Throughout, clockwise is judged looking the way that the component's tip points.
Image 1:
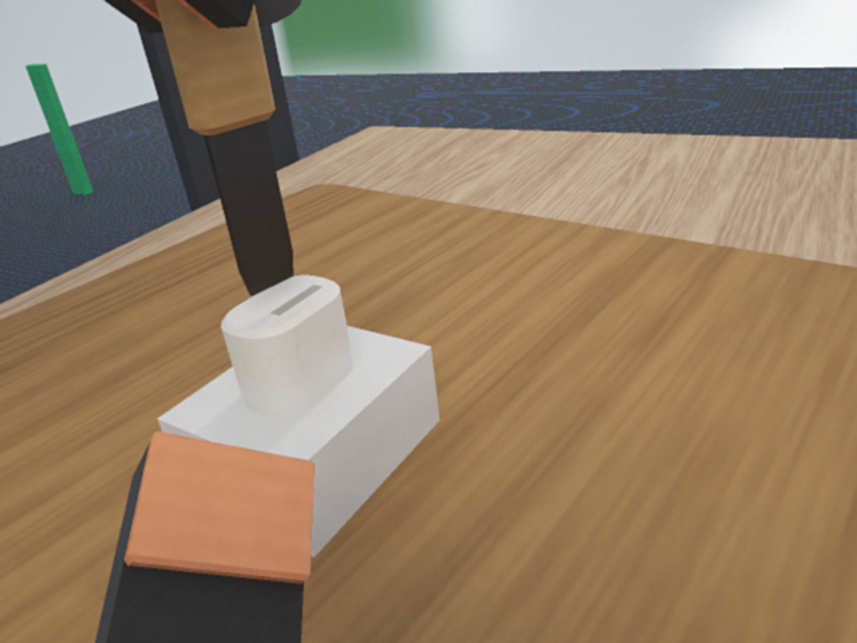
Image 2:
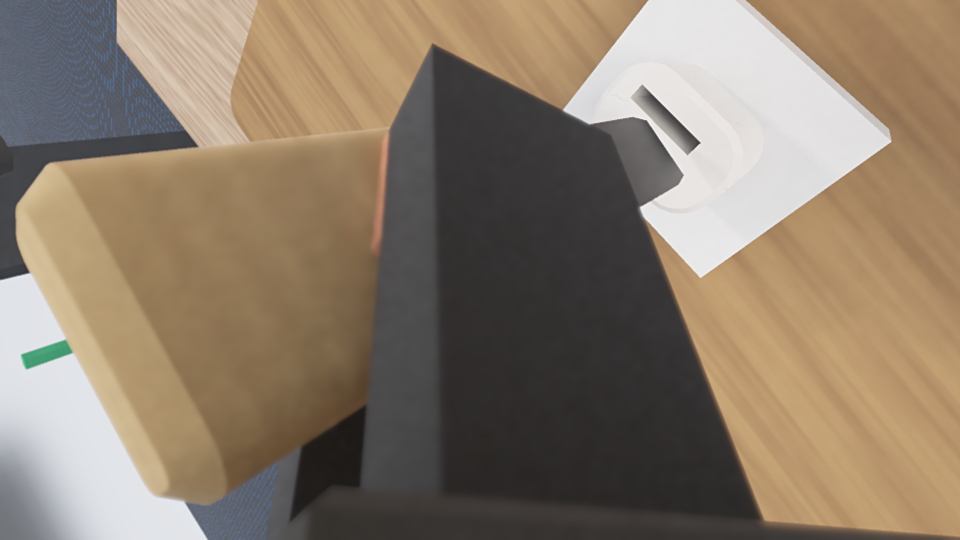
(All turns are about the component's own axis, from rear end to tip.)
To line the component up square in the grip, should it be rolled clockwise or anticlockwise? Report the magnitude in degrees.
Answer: 10 degrees anticlockwise

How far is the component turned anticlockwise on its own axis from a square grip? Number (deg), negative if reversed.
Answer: -10
